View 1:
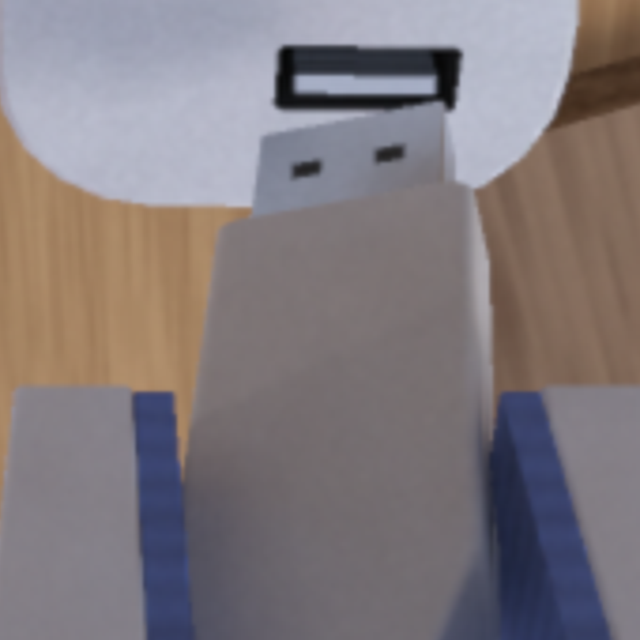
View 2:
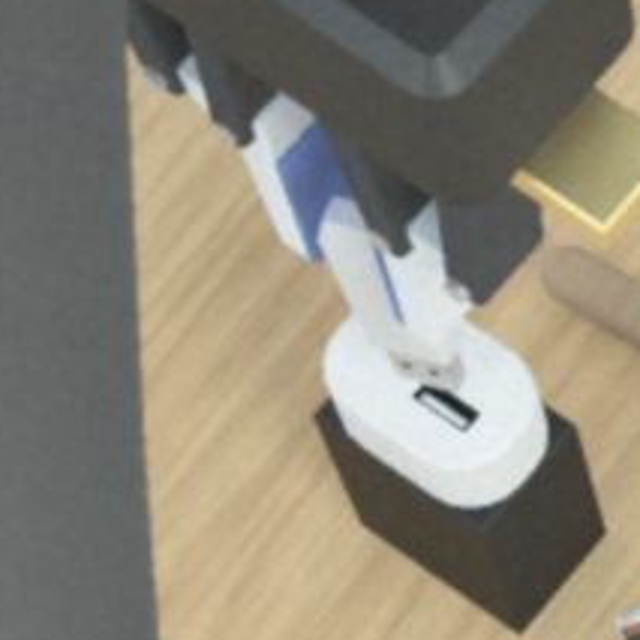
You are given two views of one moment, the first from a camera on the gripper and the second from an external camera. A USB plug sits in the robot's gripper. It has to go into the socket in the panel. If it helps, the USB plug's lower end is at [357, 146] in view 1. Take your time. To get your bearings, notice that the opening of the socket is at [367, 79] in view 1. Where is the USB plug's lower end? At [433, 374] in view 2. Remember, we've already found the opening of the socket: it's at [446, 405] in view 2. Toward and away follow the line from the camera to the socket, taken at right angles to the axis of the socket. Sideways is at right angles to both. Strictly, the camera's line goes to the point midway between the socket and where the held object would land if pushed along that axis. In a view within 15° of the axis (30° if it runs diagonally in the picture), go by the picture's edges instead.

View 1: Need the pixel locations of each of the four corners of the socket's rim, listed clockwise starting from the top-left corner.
[277, 45], [463, 47], [454, 112], [272, 110]
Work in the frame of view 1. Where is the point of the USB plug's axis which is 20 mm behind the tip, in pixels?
[348, 320]
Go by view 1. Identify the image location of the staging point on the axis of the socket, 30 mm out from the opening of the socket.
[409, 332]
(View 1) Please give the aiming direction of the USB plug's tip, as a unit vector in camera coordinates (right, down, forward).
[0.15, -0.62, 0.77]
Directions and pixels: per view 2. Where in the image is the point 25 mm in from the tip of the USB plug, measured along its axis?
[398, 301]
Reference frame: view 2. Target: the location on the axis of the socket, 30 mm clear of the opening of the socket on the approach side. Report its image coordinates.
[419, 329]
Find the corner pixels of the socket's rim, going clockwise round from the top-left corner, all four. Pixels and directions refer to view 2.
[428, 376], [482, 413], [464, 434], [410, 396]
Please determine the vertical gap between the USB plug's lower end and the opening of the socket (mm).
10
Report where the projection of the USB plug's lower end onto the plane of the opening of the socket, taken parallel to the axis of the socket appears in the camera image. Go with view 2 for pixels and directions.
[441, 398]
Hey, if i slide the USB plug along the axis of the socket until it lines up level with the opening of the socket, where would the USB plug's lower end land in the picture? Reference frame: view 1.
[346, 72]
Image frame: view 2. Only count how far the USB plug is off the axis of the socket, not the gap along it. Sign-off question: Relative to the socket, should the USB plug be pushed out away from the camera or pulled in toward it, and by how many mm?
In toward the camera, 1 mm
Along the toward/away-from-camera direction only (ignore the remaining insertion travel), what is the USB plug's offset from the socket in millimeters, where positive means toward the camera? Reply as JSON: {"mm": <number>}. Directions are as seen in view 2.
{"mm": -1}
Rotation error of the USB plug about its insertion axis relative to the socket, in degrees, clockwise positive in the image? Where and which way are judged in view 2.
-17
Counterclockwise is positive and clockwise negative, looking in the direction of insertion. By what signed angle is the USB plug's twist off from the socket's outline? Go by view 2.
+17°
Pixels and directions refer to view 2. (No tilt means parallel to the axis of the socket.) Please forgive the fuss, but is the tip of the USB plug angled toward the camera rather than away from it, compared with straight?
Yes
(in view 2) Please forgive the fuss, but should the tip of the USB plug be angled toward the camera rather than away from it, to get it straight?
No
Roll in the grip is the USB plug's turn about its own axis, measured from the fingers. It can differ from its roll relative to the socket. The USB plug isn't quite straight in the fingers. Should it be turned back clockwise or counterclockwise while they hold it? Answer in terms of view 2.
It should be turned back clockwise, 17 degrees.
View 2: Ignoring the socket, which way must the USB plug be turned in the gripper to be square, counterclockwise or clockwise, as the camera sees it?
It must be turned clockwise in the gripper.
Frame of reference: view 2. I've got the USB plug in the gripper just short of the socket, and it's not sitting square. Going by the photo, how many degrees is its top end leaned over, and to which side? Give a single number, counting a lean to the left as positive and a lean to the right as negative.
3°
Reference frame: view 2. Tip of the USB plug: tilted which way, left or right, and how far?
3° to the right
